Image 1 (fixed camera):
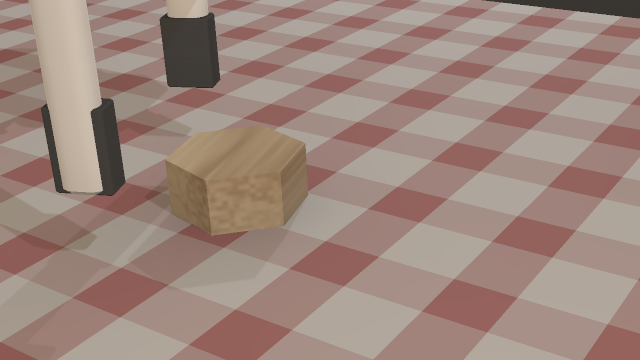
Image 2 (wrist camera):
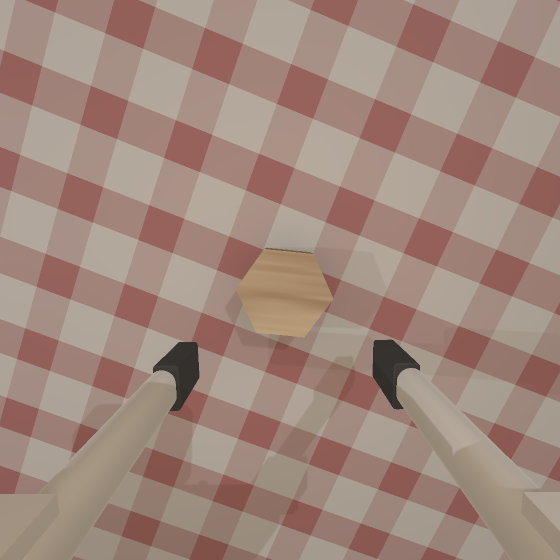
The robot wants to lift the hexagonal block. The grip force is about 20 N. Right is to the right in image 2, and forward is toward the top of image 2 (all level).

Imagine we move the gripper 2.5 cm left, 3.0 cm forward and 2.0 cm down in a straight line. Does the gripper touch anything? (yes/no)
yes
